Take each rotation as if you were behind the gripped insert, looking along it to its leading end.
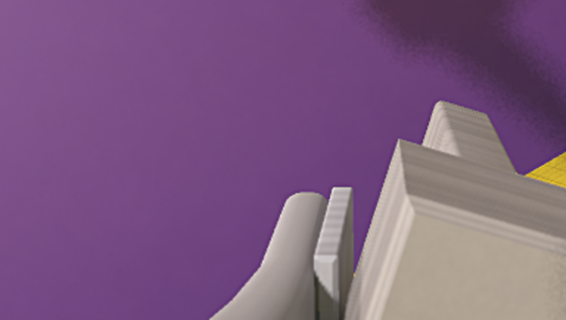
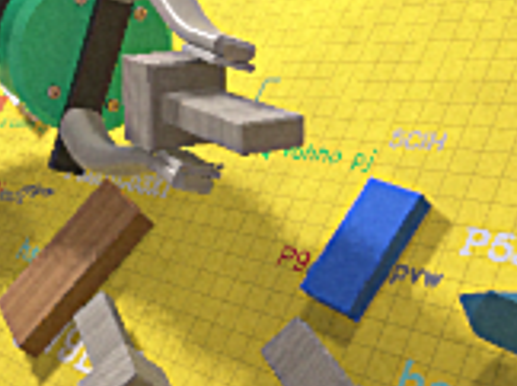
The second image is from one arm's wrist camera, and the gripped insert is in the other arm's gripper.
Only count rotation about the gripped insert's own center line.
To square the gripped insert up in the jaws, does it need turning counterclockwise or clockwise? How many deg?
Counterclockwise, 17.8 degrees
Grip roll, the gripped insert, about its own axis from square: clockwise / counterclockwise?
Clockwise
